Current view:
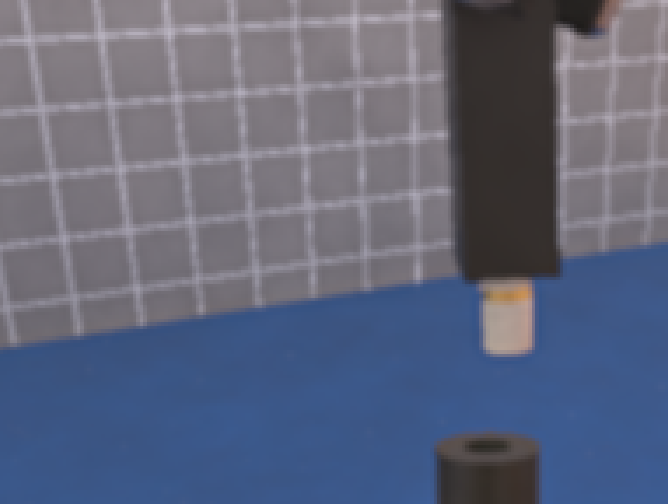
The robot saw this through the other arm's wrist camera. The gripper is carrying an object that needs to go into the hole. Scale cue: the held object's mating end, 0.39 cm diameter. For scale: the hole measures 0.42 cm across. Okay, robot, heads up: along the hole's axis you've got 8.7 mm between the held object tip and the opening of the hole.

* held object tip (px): (508, 347)
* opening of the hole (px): (487, 446)
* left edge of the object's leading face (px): (484, 348)
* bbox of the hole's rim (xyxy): [462, 439, 512, 453]
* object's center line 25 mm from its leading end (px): (496, 24)
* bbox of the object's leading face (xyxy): [484, 341, 532, 354]
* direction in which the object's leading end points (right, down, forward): [0.04, 0.94, 0.33]
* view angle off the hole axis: 73.2 degrees
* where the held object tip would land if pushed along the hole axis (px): (509, 448)

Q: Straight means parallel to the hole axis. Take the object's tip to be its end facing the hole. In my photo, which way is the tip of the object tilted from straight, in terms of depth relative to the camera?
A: Away from the camera

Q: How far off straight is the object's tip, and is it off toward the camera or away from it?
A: 4.0°, away from the camera

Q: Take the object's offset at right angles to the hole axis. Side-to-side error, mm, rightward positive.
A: 1.8 mm

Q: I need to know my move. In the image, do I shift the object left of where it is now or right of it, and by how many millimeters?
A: Left of it, 1.8 mm

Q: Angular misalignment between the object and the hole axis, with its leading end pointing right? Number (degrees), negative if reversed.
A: 1.7
